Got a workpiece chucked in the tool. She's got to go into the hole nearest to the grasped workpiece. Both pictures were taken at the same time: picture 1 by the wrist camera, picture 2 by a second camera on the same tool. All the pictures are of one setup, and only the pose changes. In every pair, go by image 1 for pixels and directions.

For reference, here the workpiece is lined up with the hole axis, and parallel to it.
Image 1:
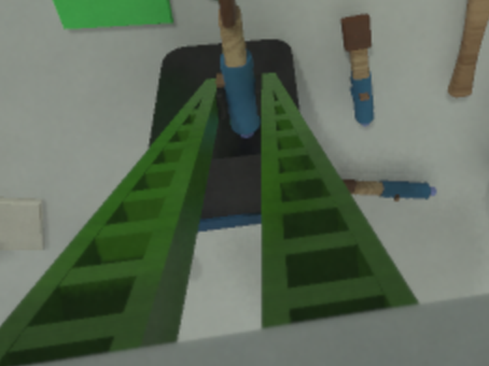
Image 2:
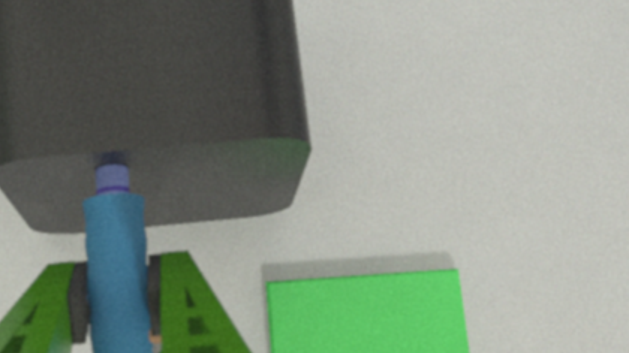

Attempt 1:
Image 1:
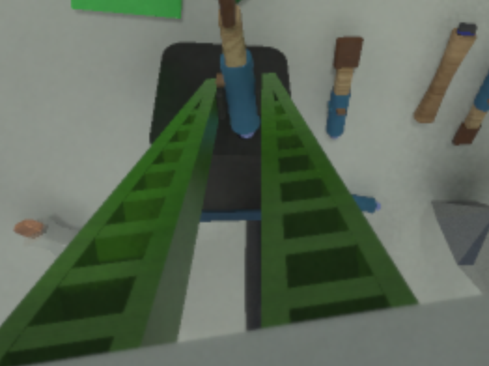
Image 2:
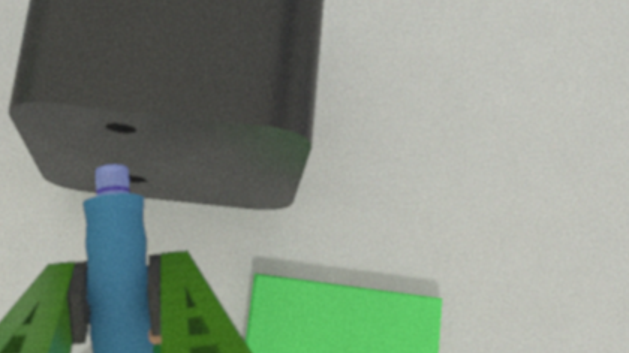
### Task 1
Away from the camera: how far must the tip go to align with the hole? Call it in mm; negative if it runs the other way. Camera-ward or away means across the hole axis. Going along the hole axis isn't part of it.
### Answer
5.4
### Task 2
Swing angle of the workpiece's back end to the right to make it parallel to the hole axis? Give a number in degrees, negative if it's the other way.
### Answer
11.6
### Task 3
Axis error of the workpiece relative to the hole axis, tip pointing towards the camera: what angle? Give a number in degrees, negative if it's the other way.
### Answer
-1.1
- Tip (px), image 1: [247, 132]
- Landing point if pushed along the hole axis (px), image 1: [244, 147]

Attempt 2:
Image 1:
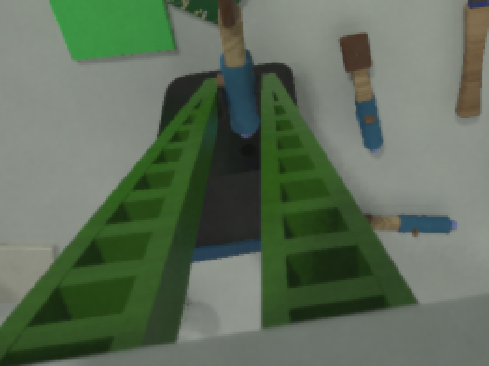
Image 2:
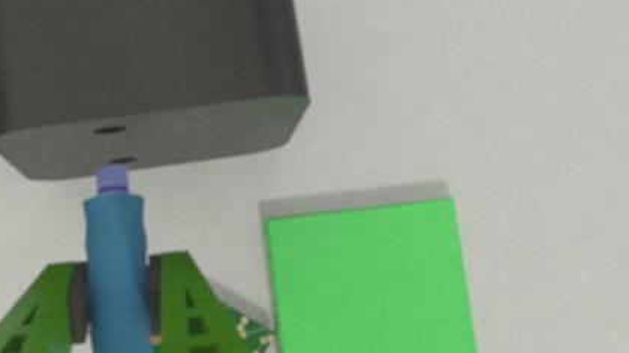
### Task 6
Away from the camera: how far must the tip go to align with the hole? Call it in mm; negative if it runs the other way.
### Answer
-2.3
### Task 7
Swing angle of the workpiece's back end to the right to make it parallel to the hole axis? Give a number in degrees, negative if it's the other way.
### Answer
-2.0
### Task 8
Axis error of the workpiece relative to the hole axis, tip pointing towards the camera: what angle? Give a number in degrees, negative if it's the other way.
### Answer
-7.6
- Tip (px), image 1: [247, 132]
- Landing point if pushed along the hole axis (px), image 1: [249, 143]

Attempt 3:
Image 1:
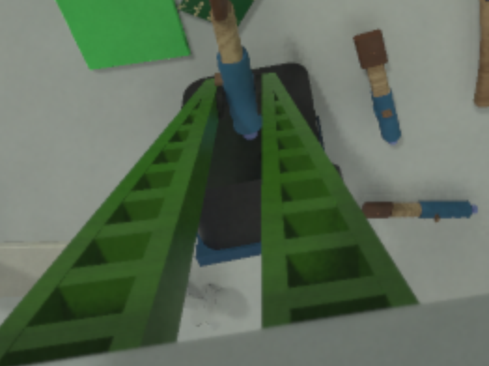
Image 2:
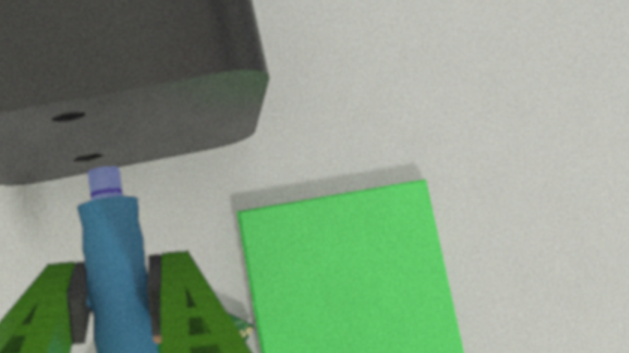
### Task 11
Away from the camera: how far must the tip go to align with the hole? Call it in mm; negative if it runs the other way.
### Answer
-3.6
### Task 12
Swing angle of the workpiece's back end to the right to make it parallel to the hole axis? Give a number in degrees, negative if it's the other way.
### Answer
-2.4
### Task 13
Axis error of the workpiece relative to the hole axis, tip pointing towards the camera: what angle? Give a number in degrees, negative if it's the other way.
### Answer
-1.6
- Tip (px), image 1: [250, 133]
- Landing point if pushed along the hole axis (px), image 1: [255, 149]
